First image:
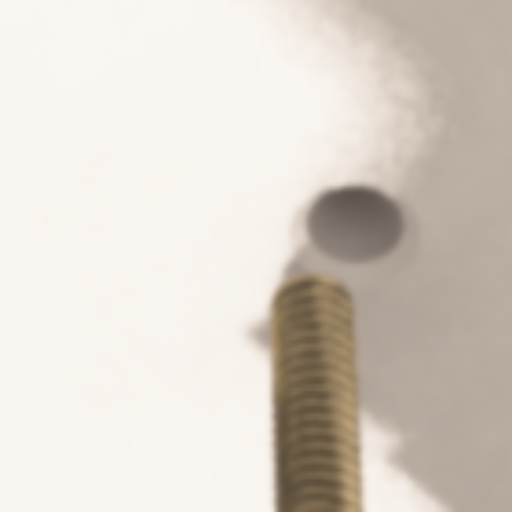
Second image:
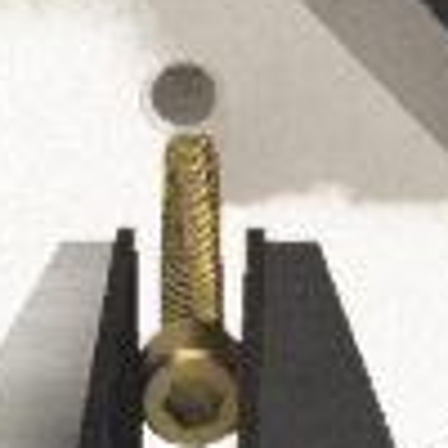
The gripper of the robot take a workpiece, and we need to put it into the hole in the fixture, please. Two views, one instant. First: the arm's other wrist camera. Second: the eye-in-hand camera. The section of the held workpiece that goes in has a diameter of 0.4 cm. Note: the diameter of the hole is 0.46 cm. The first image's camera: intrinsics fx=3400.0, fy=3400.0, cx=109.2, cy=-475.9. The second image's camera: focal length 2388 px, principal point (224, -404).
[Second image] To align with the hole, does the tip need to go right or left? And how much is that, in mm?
1 mm left

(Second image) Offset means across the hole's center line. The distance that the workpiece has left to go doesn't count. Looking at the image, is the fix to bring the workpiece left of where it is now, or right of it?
The fix is to bring it left.

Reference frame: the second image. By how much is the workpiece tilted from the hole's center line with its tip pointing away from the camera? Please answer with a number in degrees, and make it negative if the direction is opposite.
0.3

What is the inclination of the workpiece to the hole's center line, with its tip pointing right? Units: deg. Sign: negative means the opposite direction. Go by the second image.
-3.0

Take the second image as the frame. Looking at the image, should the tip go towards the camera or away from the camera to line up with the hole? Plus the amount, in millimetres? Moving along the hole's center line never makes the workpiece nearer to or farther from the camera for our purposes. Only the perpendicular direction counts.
3 mm towards

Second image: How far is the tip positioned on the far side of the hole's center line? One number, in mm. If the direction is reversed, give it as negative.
3
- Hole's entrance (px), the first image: (355, 235)
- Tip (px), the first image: (311, 302)
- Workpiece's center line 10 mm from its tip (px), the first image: (317, 461)
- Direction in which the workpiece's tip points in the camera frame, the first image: [0.03, -0.50, 0.87]
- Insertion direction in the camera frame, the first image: [0.06, -0.47, 0.88]
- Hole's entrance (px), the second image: (183, 100)
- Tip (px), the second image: (190, 155)
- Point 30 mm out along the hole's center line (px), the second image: (157, 338)
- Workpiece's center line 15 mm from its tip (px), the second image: (191, 268)
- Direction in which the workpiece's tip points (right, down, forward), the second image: [-0.02, -0.24, 0.97]
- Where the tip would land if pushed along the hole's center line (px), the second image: (191, 142)
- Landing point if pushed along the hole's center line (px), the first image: (311, 275)

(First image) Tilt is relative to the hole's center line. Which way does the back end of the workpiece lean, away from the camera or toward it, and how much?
Away from the camera, 2.3 degrees.

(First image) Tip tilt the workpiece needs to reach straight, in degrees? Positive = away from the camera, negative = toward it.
+2.3°
